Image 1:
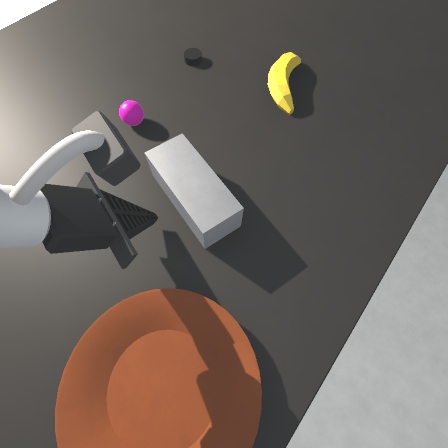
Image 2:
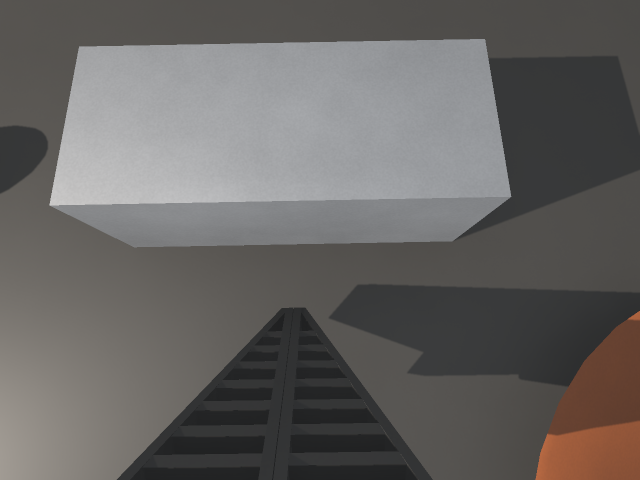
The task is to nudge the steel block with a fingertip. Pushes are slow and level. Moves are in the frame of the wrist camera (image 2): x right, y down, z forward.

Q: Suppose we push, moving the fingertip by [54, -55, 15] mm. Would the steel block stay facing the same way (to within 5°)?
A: No.
